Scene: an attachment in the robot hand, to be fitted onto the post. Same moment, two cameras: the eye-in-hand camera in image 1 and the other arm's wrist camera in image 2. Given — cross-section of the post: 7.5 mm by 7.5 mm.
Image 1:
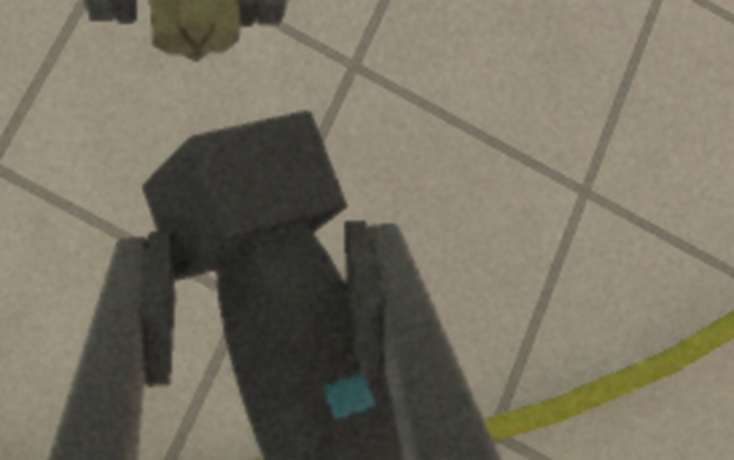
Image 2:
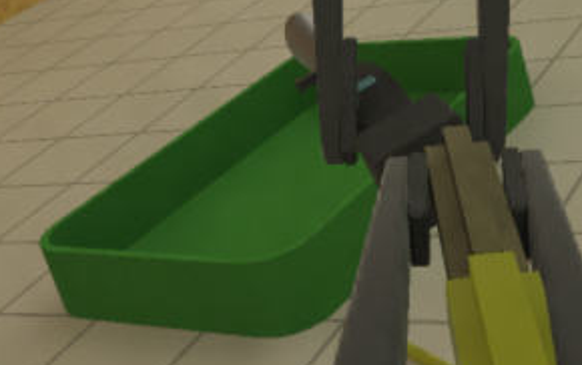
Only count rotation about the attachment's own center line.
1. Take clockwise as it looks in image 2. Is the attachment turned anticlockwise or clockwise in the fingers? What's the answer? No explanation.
Anticlockwise

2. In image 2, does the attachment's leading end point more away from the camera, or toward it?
Toward
